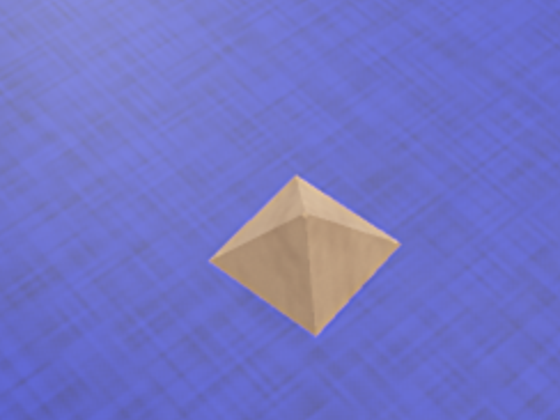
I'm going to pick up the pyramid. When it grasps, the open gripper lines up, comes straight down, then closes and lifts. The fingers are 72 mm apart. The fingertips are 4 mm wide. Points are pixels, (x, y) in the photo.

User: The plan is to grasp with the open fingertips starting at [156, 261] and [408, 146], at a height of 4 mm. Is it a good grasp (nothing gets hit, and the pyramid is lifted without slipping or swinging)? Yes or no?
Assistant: No
